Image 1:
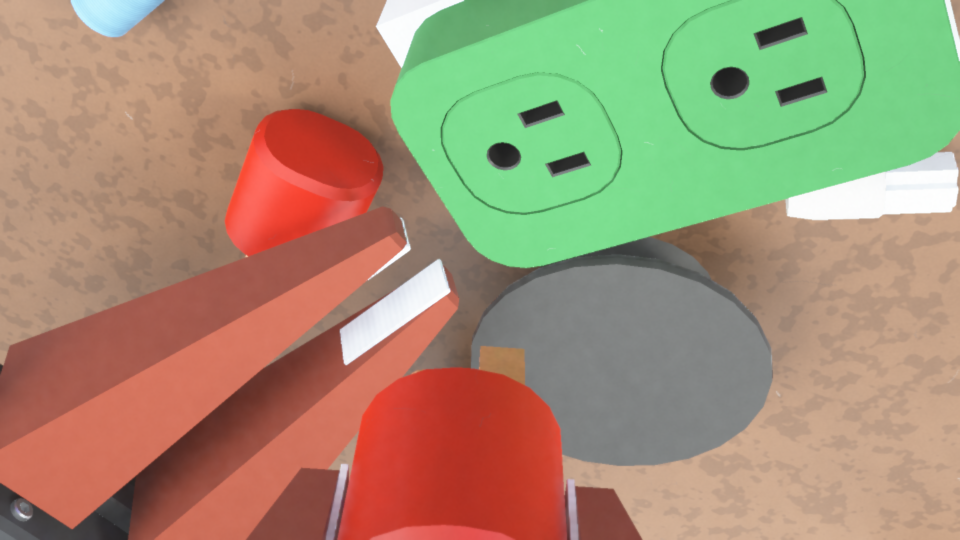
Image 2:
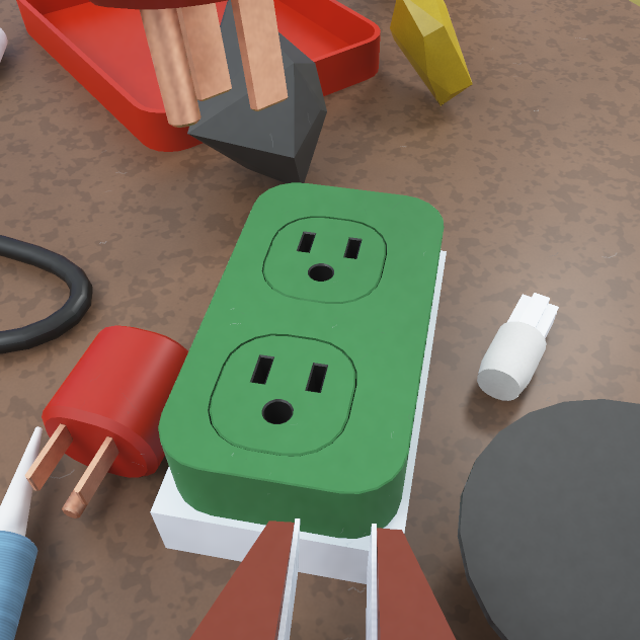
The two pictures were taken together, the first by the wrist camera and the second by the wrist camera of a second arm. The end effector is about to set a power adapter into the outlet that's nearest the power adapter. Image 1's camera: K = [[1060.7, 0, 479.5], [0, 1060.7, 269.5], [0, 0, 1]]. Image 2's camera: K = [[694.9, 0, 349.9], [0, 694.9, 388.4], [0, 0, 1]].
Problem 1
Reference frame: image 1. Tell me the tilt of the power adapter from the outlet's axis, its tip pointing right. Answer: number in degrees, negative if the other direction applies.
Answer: -4.6

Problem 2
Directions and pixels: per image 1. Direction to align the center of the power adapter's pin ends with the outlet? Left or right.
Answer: right

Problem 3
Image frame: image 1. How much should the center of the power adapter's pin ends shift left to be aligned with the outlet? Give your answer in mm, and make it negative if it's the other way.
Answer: -3.6

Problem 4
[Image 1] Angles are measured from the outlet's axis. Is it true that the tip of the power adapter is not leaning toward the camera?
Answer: Yes

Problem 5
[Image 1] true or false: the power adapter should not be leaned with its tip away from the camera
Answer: true

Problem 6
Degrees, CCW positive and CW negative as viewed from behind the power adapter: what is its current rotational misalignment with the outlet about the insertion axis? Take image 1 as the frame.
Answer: -29.5°

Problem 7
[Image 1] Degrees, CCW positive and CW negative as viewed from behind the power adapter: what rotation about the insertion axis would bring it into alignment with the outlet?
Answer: 29.5°

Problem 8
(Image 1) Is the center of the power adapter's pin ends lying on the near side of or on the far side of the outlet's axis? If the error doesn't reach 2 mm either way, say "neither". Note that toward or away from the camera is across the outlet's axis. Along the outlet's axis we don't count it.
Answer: near side

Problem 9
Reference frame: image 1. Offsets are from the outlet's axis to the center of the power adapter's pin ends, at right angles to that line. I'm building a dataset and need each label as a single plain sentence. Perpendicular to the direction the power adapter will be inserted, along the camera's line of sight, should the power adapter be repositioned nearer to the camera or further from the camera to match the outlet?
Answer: It should be repositioned further from the camera.
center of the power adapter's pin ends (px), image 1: [464, 383]
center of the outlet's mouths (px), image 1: [530, 147]
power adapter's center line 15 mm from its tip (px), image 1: [459, 450]
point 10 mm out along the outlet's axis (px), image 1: [525, 179]
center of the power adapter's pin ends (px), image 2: [216, 110]
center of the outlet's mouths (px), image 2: [284, 390]
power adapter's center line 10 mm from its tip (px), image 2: [200, 37]
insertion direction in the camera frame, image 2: [-0.01, 0.62, 0.78]
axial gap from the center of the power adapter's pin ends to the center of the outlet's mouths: 66.0 mm
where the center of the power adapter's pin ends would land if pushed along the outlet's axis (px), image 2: [256, 386]
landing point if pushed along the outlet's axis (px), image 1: [516, 123]
